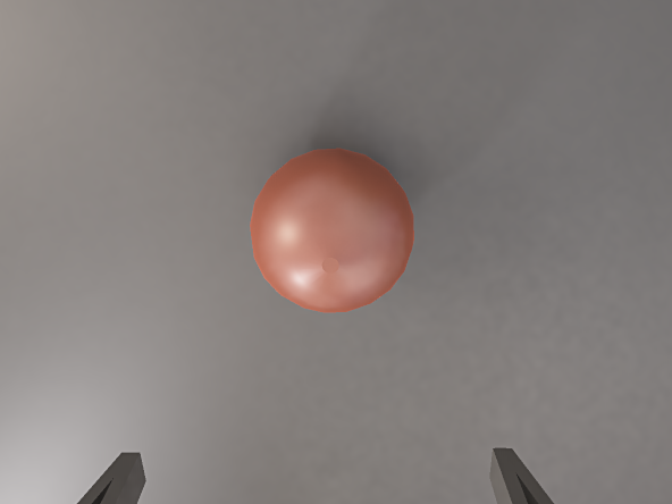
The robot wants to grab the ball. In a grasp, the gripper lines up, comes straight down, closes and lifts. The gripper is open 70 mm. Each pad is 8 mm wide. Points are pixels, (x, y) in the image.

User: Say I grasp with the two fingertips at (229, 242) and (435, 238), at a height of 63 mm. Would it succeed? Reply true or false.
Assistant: false
